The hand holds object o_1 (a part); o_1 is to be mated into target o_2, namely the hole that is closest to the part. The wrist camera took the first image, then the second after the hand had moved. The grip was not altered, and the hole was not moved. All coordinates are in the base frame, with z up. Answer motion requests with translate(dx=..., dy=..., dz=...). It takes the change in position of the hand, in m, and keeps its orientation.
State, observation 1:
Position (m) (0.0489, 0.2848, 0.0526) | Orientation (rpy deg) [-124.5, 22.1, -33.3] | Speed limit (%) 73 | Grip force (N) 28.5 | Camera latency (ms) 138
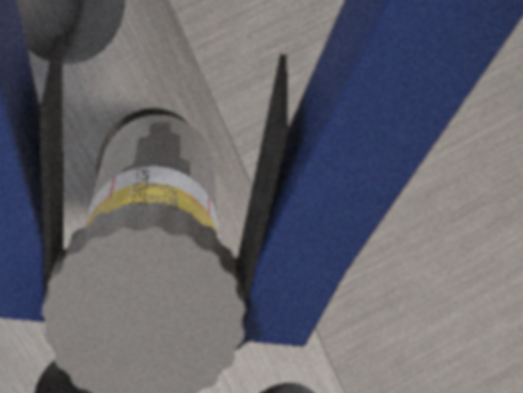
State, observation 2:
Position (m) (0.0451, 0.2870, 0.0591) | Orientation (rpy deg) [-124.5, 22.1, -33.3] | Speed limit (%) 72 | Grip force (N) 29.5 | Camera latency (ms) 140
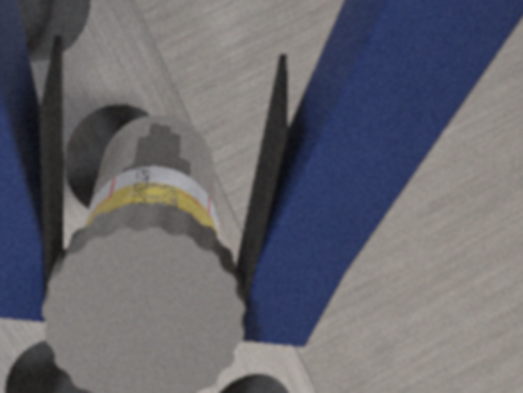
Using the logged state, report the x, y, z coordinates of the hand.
(0.0451, 0.2870, 0.0591)
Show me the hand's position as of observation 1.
(0.0489, 0.2848, 0.0526)
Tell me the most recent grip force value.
29.5 N
